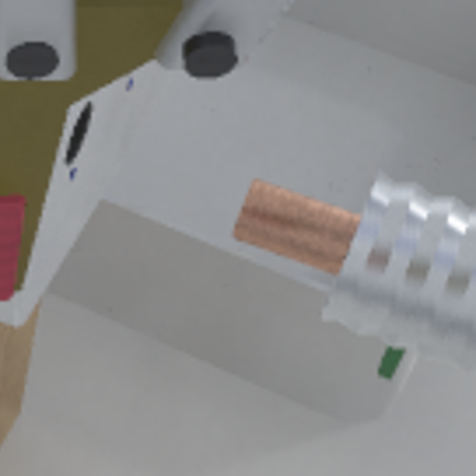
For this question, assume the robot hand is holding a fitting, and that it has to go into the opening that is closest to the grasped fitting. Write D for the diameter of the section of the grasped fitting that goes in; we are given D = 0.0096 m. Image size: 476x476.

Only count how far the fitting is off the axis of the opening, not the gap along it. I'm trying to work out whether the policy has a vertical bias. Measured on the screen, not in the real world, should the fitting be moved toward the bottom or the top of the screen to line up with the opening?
Top
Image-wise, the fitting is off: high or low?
Low
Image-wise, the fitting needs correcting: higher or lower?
Higher
